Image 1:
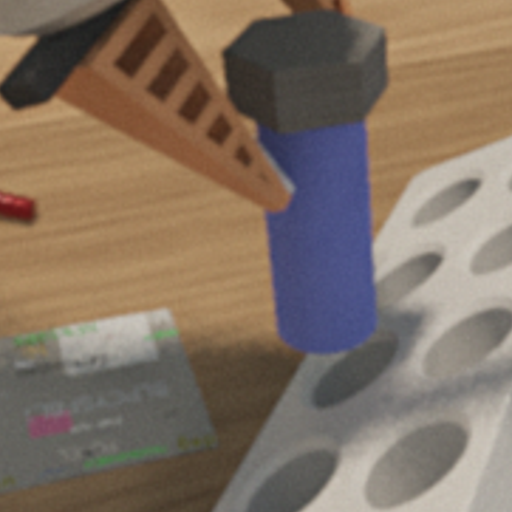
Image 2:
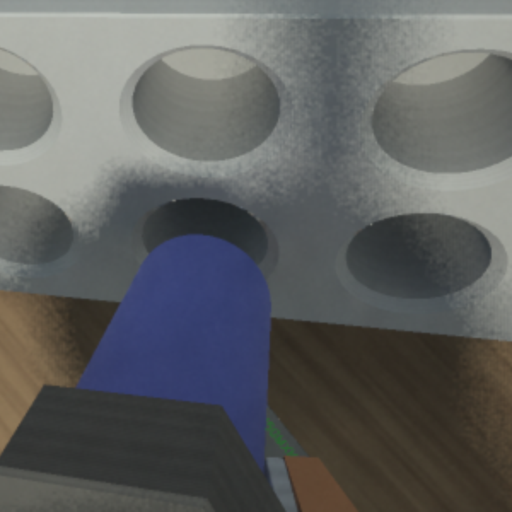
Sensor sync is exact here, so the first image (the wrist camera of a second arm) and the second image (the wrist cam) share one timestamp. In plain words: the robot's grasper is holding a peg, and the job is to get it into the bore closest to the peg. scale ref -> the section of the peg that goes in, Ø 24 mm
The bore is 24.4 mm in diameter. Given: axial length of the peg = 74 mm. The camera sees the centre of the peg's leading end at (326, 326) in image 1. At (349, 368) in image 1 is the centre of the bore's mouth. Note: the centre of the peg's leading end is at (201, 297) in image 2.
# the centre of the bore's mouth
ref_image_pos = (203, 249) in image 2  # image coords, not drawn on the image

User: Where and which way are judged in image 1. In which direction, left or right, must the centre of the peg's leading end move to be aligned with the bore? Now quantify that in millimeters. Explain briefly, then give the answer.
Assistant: Tip at (326, 326), bore at (349, 368)
Gap along the axis ≈ 12.9 mm
Pushed straight in, it lands at (356, 367)
Its miss has a component of 6.2 px right
Scale that way ≈ 4.15 px/mm
Offset = 6.2 / 4.15 = 1.5 mm
Answer: 1.5 mm left

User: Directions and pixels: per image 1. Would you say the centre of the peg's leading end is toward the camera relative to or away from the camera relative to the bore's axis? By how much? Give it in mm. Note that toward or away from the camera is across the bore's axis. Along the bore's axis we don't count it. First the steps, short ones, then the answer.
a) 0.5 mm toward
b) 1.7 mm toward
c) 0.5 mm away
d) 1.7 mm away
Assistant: Image 1: tip at (326, 326), bore at (349, 368)
Image 2: tip at (201, 297), bore at (203, 249)
Let g be the gap along the axis, d the offset away from image 1's camera, and s the offset to the right in image 1
s ≈ 1.5 mm
In image 1 it looks 11.1 mm out along the axis: 0.91 g + 0.41 d = 11.1
In image 2 it looks 0.2 mm across the axis (right is positive): -0.72 d - 0.69 s = 0.2
Solving: g = 13.0 mm, d = -1.7 mm
Answer: b

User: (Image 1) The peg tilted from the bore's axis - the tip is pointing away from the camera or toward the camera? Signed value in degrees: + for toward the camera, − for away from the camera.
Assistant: -18

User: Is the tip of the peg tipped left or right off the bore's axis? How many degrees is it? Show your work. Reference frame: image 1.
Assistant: Tip at (326, 326)
50 mm back along its center line: (312, 139)
If it were straight, that would be at (207, 158)
The difference has a component of 94.3 px right
At about 4.5 px/mm, that's 94.3 / 4.5 = 21.0 mm
Its rear end leans asin(21.0 / 50) = 25° that way, so its tip points left
Answer: 25 degrees left
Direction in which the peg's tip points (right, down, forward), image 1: [0.08, 0.88, 0.47]
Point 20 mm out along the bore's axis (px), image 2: (197, 338)
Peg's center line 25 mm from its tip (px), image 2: (182, 365)
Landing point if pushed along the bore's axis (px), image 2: (205, 241)
